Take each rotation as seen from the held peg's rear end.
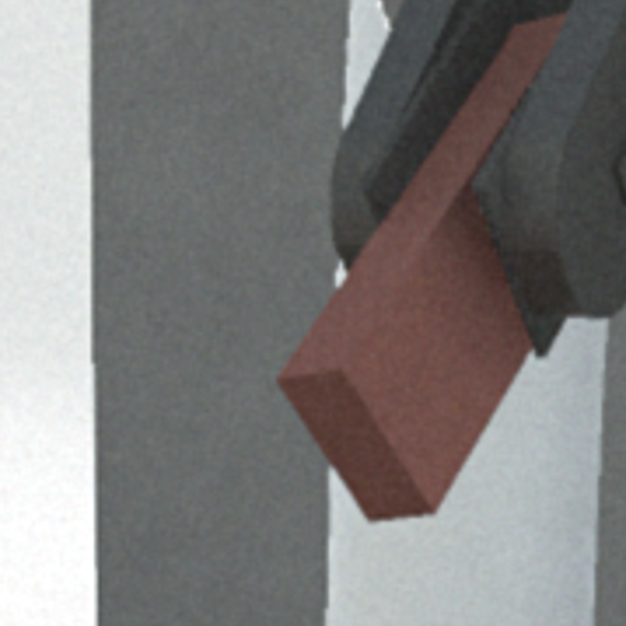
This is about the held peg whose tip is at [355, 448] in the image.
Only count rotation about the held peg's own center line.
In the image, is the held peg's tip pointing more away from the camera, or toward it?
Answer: toward

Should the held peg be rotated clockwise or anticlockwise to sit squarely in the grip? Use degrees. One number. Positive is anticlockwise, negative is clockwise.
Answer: 13
